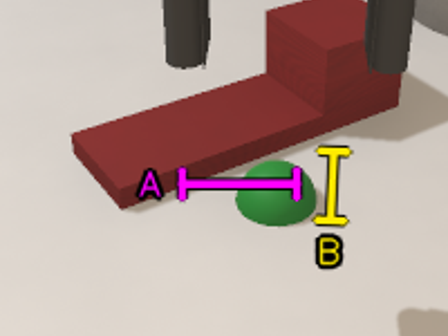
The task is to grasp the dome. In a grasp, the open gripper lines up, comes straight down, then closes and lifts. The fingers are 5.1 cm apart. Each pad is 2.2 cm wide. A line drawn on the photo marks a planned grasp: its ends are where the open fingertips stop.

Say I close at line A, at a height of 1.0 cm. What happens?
A finger hits the dome on the way in.
